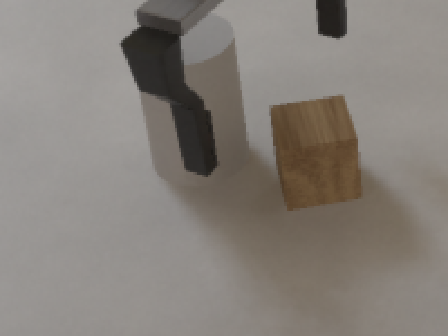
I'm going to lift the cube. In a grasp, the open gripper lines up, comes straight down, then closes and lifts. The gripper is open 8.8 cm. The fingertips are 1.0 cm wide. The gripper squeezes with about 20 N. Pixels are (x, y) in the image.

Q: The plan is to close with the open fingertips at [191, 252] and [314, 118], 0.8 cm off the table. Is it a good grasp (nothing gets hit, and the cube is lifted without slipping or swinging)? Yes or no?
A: No
